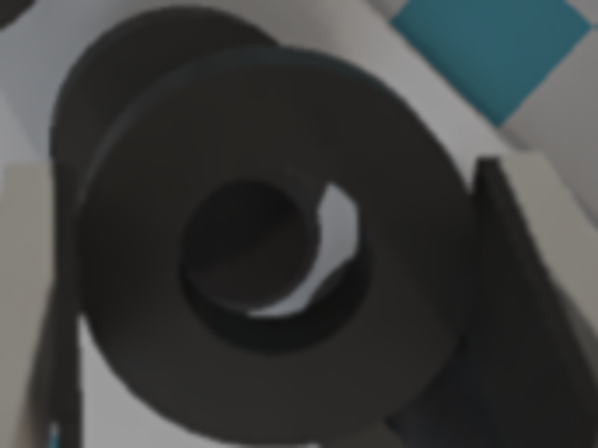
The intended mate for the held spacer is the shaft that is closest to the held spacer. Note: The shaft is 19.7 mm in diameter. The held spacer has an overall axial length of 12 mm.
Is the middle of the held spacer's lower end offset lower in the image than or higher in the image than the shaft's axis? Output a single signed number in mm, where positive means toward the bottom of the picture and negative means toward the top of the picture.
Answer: -4

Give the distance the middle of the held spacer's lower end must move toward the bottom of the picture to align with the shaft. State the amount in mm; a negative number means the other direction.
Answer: 4

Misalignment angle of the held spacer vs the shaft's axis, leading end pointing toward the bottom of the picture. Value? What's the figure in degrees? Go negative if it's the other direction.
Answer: -1

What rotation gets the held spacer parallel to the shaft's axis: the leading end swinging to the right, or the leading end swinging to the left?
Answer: Left
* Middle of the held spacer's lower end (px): [265, 230]
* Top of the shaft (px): [244, 242]
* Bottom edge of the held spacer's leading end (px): [259, 404]
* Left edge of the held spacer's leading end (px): [78, 226]
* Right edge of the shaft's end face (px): [308, 241]
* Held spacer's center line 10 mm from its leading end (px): [273, 256]
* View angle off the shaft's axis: 19 degrees
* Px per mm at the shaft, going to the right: 8.2
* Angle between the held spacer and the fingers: 22 degrees
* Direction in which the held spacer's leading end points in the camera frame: [0.06, -0.24, 0.97]
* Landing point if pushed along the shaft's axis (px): [252, 210]
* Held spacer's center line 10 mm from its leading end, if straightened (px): [282, 254]
